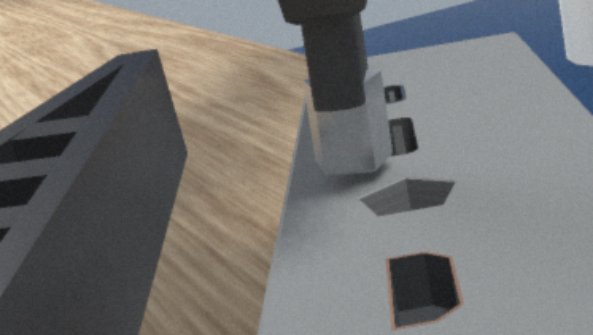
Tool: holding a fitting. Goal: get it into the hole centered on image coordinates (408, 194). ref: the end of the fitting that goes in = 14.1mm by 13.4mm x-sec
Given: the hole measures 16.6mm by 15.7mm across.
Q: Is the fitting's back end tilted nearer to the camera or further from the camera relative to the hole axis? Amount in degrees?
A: 0 degrees
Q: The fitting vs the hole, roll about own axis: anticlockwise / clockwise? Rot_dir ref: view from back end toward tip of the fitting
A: Clockwise
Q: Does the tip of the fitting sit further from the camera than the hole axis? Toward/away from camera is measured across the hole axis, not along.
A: Yes
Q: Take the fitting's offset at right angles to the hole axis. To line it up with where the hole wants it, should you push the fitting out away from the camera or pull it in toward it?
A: Pull in
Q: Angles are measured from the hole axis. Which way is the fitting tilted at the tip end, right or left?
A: Left
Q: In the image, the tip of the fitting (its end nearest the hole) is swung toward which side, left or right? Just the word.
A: left
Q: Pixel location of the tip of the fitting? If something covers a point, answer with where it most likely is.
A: [353, 163]
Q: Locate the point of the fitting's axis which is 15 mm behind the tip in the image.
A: [341, 83]
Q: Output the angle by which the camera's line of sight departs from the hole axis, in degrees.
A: 69
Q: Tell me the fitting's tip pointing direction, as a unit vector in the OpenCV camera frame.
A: [0.13, 0.97, 0.20]
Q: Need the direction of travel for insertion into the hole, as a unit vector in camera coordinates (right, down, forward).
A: [0.15, 0.97, 0.21]
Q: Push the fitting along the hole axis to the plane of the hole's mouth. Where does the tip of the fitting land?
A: [355, 175]
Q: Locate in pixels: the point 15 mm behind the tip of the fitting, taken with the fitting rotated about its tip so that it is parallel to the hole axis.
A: [339, 83]
